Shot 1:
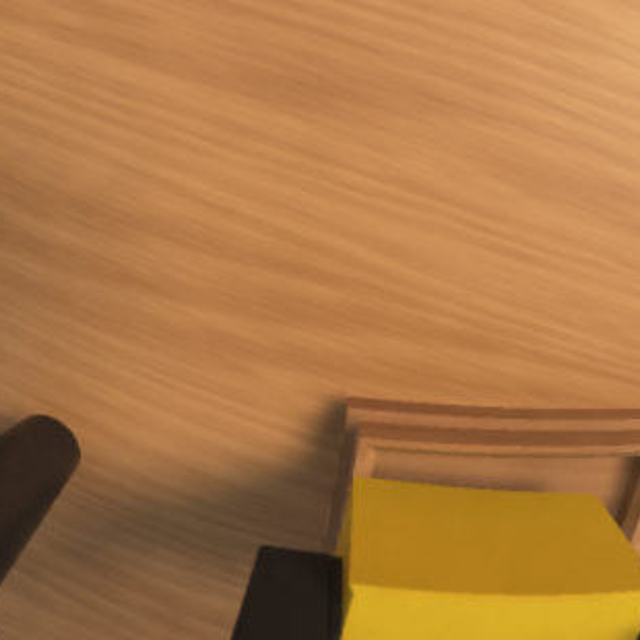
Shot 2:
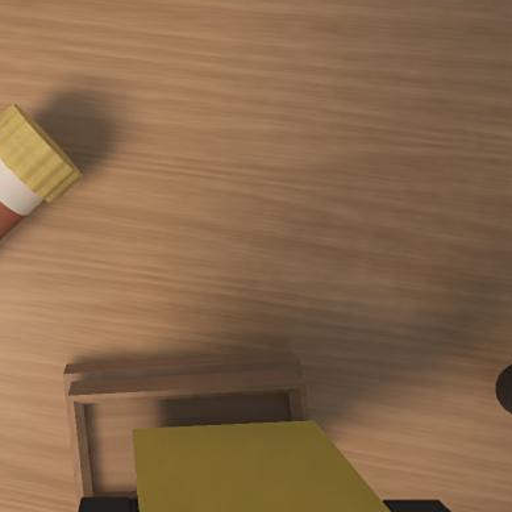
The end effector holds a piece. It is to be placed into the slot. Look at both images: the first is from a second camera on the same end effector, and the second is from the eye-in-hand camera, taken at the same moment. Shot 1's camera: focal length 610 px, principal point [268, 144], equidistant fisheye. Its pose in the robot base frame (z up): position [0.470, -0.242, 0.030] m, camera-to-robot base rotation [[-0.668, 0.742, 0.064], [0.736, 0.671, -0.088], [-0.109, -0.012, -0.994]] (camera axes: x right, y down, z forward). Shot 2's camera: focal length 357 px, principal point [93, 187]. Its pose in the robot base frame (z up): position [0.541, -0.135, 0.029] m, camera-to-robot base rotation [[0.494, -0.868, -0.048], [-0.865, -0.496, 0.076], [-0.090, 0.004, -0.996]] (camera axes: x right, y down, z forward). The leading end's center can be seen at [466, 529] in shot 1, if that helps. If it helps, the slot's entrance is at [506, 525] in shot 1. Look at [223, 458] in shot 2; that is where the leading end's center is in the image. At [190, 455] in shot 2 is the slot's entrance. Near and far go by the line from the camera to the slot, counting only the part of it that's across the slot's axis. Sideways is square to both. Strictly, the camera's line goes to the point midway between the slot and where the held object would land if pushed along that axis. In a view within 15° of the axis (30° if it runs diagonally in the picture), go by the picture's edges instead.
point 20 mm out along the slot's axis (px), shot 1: [538, 600]
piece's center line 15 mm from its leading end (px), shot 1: [480, 583]
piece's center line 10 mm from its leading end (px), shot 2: [239, 498]
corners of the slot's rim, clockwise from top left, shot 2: [82, 408], [292, 397], [304, 505], [93, 511]
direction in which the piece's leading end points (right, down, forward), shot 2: [0.05, -0.03, 1.00]
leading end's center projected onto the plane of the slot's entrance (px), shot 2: [222, 454]
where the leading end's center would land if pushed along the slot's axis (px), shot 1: [465, 525]
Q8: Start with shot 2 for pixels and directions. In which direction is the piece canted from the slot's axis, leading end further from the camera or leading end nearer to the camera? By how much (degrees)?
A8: 2 degrees nearer
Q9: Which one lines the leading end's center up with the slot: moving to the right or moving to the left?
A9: left
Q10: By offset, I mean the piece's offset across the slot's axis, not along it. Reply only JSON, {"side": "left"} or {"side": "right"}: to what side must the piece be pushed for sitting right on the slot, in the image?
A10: {"side": "left"}
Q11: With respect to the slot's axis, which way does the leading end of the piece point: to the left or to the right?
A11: left
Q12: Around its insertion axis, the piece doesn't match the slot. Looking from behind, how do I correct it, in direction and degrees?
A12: Counter-clockwise by 2°
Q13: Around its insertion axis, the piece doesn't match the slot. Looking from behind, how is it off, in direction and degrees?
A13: Clockwise by 2°
